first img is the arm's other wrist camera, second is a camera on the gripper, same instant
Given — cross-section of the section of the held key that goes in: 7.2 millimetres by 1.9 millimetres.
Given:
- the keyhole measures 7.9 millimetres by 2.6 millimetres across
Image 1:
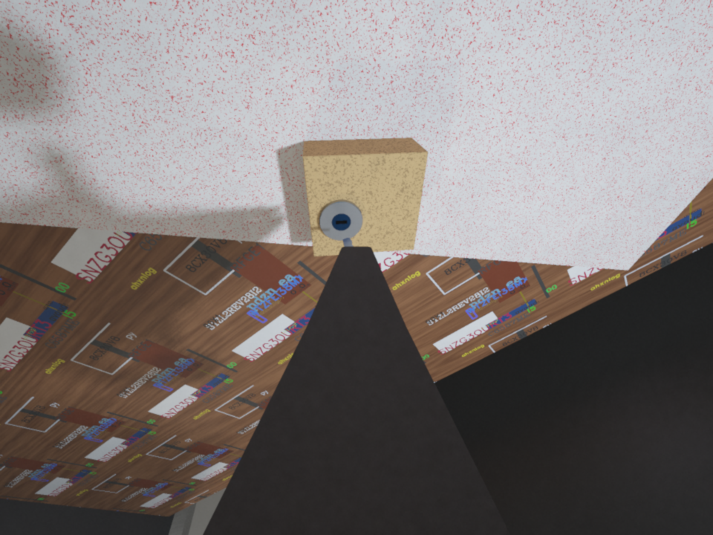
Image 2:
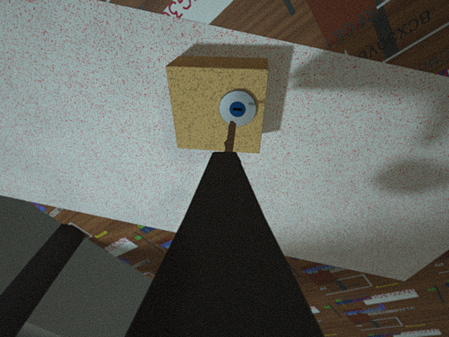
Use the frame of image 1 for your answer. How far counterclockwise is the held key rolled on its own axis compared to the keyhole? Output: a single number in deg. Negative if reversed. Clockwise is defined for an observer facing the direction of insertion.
0

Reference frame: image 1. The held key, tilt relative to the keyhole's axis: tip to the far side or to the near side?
Far side

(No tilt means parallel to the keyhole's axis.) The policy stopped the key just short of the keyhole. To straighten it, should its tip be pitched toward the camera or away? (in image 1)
Its tip should be pitched toward the camera.

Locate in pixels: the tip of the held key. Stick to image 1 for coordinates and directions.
(348, 239)

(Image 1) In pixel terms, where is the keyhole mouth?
(341, 222)

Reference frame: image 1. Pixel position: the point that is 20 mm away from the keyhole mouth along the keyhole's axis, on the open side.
(343, 237)

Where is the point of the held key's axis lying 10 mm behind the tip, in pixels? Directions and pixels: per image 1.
(349, 244)

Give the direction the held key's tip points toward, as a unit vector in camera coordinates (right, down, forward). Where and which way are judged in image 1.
[-0.11, -0.39, 0.91]

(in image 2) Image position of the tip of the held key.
(231, 121)

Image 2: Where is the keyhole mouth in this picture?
(237, 109)

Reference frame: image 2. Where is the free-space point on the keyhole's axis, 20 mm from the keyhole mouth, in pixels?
(235, 120)

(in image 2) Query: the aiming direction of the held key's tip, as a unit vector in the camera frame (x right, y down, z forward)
[0.11, -0.77, 0.62]

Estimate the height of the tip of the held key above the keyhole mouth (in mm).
22.6

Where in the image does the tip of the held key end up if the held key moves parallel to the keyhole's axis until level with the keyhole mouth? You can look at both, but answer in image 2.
(234, 109)

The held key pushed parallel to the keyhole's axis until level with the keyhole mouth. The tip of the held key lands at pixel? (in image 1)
(344, 221)

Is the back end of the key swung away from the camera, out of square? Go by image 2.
Yes

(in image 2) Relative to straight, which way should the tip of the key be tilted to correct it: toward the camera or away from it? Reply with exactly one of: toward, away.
away
